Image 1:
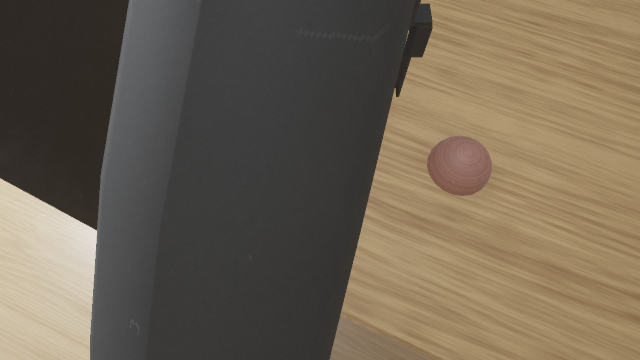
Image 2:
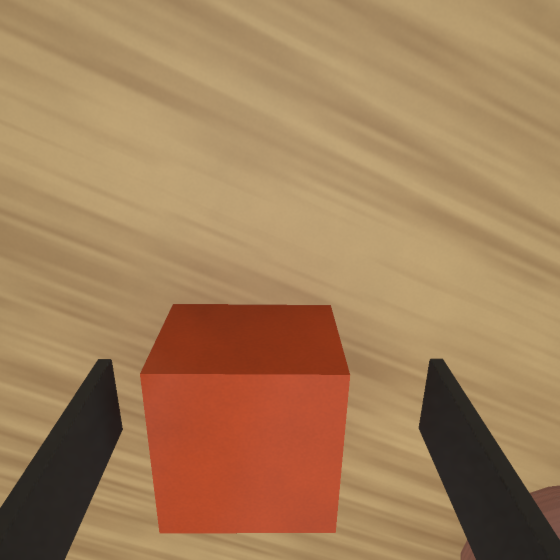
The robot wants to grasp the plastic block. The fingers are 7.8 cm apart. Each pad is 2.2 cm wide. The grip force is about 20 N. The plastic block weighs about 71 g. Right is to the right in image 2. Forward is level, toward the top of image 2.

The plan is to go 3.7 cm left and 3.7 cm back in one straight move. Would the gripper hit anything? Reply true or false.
true
